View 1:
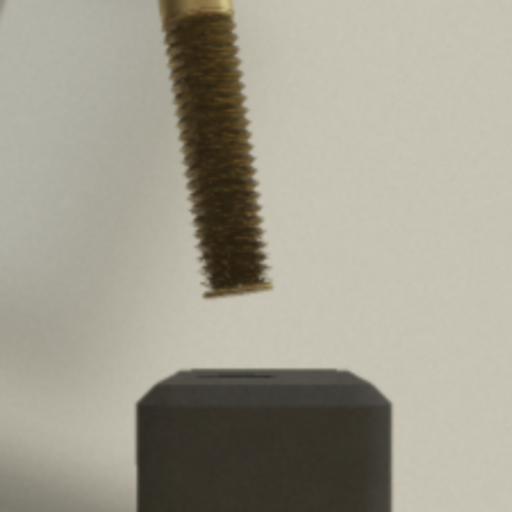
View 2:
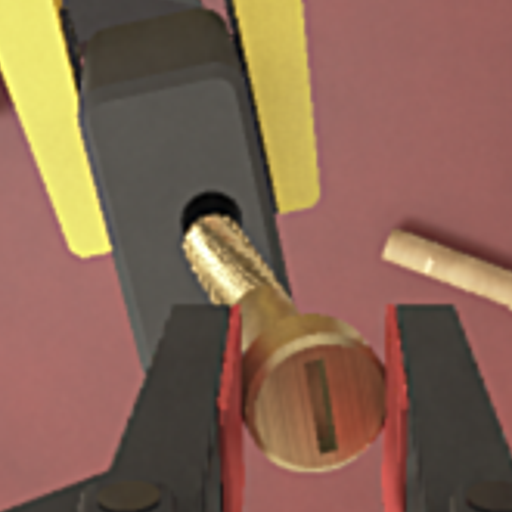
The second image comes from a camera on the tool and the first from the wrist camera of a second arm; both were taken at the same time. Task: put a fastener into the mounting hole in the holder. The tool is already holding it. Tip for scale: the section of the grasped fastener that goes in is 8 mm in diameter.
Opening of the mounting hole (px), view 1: (235, 376)
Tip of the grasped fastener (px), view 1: (238, 294)
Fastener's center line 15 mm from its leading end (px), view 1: (217, 152)
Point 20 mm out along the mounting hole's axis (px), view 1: (235, 183)
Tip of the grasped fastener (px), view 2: (213, 243)
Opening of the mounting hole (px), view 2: (211, 221)
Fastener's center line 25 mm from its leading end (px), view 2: (254, 306)
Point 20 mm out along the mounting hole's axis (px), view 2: (219, 269)
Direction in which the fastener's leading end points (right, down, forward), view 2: [-0.26, -0.37, 0.89]
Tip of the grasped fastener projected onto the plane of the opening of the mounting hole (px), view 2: (210, 223)
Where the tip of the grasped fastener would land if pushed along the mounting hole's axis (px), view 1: (238, 376)
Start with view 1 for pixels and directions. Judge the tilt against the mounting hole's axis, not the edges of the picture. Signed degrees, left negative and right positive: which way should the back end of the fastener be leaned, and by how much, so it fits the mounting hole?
+8.4°
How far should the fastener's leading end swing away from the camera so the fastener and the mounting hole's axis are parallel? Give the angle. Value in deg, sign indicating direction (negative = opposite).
+1.3
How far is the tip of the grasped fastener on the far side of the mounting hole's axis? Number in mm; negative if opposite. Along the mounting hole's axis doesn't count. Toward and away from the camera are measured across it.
+0.3
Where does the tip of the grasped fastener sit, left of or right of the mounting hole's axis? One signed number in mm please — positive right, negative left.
+0.3
